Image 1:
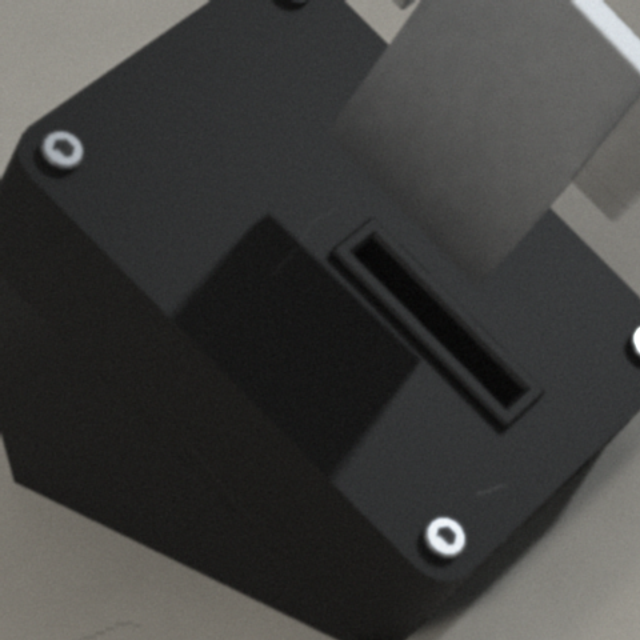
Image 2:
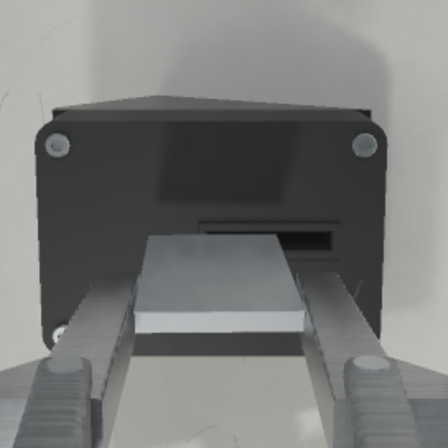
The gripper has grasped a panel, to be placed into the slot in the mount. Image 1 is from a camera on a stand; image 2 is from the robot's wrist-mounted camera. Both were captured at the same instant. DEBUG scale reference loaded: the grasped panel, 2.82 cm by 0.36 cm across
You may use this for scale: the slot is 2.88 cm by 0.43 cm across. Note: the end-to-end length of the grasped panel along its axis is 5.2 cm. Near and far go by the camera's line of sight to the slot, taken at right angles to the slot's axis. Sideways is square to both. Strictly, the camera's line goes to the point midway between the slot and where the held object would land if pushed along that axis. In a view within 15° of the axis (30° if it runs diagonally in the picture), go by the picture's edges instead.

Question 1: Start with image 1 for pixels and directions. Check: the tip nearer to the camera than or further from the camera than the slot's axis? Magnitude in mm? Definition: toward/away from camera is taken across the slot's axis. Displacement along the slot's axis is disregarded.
further, 4.9 mm

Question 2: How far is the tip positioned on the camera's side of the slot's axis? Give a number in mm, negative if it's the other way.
-4.9

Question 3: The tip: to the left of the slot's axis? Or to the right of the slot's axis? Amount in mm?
left, 12.5 mm

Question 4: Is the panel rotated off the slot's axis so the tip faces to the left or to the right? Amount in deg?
left, 2°

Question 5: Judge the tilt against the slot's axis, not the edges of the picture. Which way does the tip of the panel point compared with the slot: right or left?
Left
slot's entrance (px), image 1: (440, 320)
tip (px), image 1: (409, 203)
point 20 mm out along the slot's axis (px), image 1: (496, 248)
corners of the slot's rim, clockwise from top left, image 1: (354, 251), (374, 235), (525, 387), (506, 405)
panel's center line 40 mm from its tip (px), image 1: (534, 45)
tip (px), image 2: (212, 242)
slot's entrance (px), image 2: (269, 241)
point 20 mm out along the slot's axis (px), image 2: (274, 266)
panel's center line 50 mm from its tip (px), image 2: (219, 317)
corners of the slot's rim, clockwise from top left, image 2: (207, 232), (331, 232), (330, 250), (207, 250)
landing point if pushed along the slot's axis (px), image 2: (212, 231)
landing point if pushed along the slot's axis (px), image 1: (382, 240)

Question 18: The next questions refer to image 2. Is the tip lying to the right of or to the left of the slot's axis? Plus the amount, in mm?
left, 13.2 mm
